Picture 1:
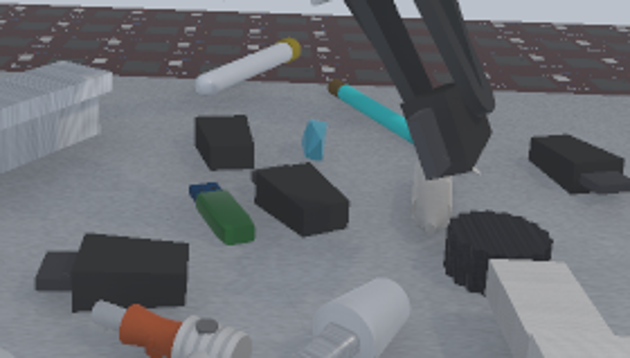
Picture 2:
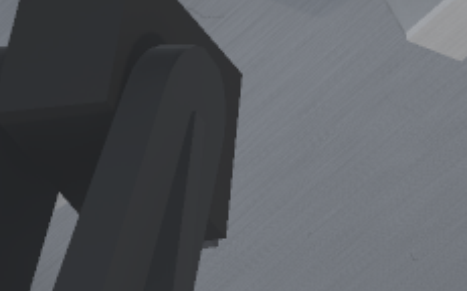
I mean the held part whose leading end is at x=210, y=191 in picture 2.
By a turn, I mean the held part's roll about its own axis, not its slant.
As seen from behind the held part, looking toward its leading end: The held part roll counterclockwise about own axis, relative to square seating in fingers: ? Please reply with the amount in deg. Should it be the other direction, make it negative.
7.0

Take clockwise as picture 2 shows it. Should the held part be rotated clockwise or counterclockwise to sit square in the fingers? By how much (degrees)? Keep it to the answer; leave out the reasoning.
clockwise, 7.0°

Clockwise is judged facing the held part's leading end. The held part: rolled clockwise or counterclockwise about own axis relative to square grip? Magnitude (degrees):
clockwise, 7.0°
